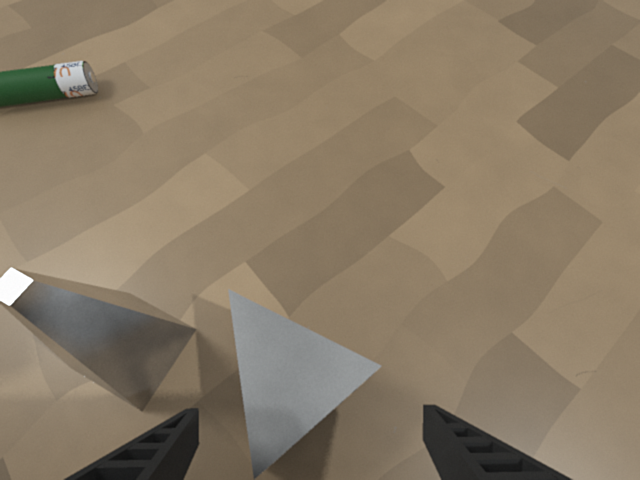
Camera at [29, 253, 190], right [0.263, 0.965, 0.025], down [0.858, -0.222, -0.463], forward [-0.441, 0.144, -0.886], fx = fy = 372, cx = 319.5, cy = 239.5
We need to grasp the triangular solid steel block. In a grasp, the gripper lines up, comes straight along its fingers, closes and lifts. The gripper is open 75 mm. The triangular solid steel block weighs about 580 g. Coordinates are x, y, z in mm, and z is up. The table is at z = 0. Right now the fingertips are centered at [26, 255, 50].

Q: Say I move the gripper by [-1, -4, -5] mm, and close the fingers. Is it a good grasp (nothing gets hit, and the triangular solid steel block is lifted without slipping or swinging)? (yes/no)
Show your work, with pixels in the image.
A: Open fingertips: [190, 425] and [406, 421]
Their height above the table: 45 mm
Way in: clear.
Between the pads: nothing. They close 4 mm short of it.
Answer: no

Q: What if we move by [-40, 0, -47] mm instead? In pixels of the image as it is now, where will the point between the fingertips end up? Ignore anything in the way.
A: [290, 340]

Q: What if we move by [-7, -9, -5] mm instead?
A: [283, 411]

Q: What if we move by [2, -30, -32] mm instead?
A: [239, 454]

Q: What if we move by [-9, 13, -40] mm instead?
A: [334, 395]
